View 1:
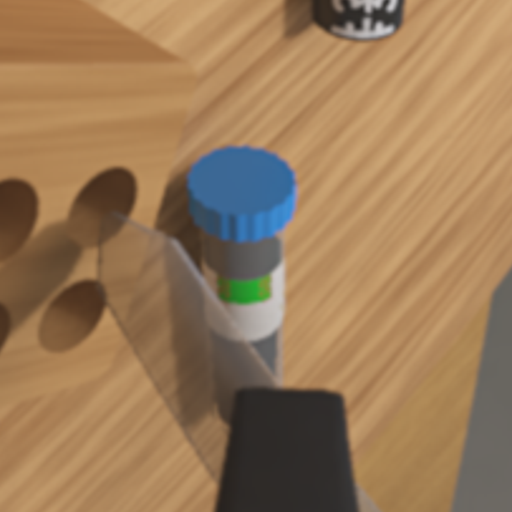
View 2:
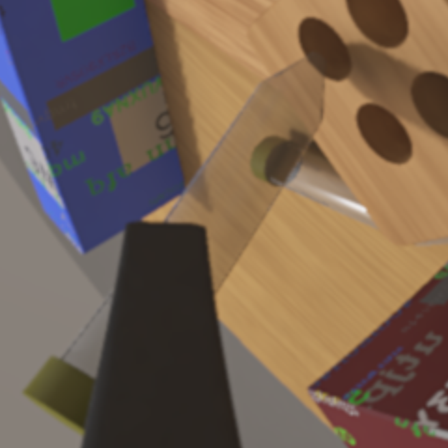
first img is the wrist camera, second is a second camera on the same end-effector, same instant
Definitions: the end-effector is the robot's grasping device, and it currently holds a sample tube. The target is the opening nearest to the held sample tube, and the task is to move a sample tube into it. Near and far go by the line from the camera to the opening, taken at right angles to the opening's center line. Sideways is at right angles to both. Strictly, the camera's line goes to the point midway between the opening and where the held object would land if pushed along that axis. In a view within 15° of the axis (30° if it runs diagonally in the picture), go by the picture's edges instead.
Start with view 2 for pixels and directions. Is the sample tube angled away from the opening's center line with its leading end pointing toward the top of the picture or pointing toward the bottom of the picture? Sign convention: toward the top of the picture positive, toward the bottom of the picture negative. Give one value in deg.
20
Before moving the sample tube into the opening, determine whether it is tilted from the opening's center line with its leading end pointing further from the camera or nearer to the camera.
Further
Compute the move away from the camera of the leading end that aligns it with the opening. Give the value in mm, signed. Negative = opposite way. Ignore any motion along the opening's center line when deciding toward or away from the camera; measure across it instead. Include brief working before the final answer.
View 2: leading end at (317, 58), opening at (323, 49)
View 1: leading end at (110, 221), opening at (103, 208)
Let g be the gap along the axis, d the offset away from view 2's camera, and s the offset downward in view 2
s ≈ 0.6 mm
In view 2 it looks 1.6 mm out along the axis: 0.84 g + 0.54 d = 1.6
In view 1 it looks 0.8 mm across the axis (down is positive): -0.85 d + 0.52 s = 0.8
Solving: g = 2.3 mm, d = -0.6 mm
Answer: 0.6
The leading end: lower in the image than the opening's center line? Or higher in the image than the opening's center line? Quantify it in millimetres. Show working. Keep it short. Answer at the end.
Leading end at (317, 58), opening at (323, 49)
Gap along the axis ≈ 2.3 mm
Pushed straight in, it lands at (327, 52)
Its miss has a component of 4.0 px toward the bottom of the picture
Scale that way ≈ 6.17 px/mm
Offset = 4.0 / 6.17 = 0.6 mm
Answer: Lower, 0.6 mm
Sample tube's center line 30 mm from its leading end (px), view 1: (215, 386)
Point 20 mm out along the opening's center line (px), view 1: (218, 289)
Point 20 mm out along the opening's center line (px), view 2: (228, 112)
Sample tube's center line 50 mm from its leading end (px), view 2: (143, 323)
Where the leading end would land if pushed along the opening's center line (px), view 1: (98, 212)
